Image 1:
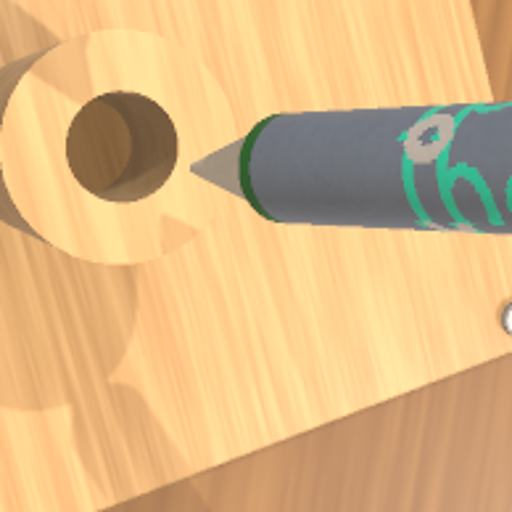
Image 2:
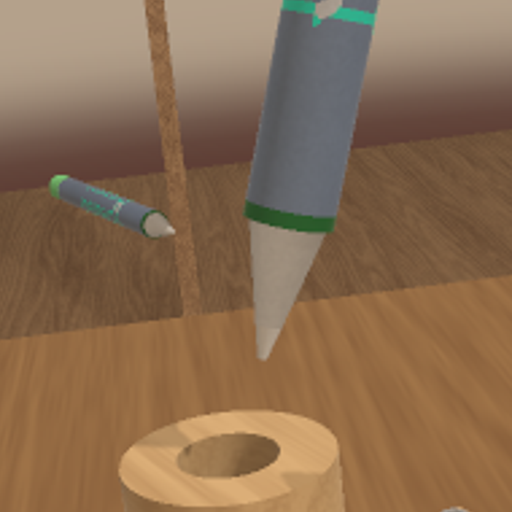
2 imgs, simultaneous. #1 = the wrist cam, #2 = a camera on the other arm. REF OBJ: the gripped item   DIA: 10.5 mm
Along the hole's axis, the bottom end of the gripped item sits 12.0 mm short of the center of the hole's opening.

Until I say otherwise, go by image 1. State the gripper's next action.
Swing the gripped item's rear end 17° left, pivoting on its leading end. Move the gripped item 4.9 mm left and 2.2 mm up in the image. Then push it straight in.
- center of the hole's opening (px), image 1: [123, 146]
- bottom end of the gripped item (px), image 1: [193, 168]
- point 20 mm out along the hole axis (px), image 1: [165, 148]
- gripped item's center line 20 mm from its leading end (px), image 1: [308, 168]
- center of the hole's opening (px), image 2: [228, 454]
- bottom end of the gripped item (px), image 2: [262, 358]
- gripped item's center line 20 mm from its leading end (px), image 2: [294, 189]
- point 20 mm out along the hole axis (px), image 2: [209, 294]
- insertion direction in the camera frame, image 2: [0.11, 0.96, 0.24]
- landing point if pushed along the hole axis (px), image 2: [272, 453]
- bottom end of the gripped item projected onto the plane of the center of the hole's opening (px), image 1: [166, 165]
